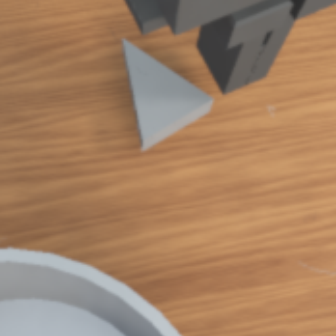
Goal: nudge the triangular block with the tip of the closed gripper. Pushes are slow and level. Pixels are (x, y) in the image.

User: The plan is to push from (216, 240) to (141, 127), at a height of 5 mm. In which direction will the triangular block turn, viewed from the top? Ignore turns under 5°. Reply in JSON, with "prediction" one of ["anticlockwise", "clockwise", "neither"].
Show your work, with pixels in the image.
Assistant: In the image, it goes mostly up.
The center of mass is at (158, 98).
The push's line passes left of the center of mass.
Pushing up, left of the center of mass, turns it clockwise.
Answer: {"prediction": "clockwise"}
